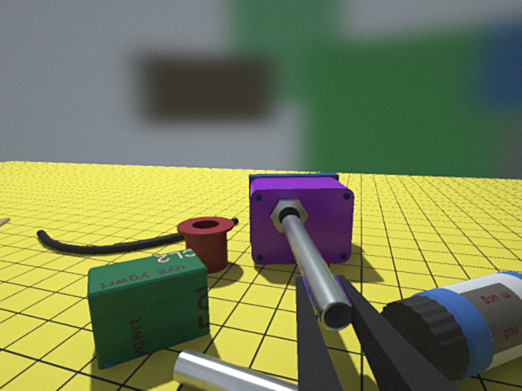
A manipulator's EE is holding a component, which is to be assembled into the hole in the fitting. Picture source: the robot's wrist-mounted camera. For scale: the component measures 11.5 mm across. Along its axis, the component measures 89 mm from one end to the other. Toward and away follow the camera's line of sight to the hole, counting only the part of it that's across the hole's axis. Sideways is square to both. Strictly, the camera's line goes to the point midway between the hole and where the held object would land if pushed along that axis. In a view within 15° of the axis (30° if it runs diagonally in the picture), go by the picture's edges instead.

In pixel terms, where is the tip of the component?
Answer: (291, 223)

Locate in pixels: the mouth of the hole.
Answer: (289, 217)

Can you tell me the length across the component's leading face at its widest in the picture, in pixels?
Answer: 19 px

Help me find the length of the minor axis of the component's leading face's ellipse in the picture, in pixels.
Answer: 18 px

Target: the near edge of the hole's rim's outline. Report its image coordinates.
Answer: (285, 207)

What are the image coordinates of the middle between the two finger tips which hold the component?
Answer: (318, 280)

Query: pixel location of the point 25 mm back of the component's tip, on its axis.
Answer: (299, 239)

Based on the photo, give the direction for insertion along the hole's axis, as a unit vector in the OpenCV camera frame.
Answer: [-0.03, -0.22, 0.97]

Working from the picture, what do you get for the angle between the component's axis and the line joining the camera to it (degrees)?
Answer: 22°

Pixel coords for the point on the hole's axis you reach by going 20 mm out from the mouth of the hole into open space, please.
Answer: (293, 227)

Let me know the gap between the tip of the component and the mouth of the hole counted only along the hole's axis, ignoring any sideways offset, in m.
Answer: 0.0084 m

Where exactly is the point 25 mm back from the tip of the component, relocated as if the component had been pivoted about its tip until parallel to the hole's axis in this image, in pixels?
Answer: (297, 238)

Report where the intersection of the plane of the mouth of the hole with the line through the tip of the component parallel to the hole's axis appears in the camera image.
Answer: (289, 219)

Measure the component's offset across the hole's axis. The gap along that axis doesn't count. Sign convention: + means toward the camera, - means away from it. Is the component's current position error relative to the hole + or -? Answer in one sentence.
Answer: The error is -.

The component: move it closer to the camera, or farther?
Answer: Closer

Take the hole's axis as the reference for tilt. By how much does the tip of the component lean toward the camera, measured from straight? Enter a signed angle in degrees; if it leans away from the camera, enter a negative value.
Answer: 2°

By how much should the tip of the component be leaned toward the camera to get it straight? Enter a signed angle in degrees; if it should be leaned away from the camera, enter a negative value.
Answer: -2°

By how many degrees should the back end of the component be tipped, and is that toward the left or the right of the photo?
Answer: 2°, toward the left.

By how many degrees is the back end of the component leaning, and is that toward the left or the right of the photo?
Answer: 2°, toward the right.
